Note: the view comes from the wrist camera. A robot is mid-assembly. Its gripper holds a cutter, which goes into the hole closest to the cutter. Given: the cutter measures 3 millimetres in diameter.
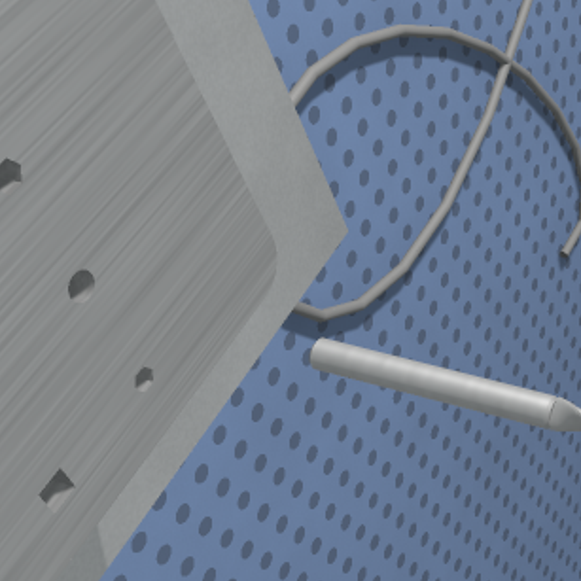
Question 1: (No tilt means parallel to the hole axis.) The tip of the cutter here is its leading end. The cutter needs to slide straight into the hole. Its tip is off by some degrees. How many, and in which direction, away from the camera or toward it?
4 degrees, toward the camera.
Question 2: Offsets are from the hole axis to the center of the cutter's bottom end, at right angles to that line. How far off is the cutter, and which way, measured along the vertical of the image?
1.8 mm toward the bottom
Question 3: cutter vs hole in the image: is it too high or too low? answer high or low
low
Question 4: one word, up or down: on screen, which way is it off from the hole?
down
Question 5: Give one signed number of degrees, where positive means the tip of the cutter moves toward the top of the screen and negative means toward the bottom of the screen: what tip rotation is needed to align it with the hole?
-2
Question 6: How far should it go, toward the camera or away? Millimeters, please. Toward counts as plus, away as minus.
-2.1 mm
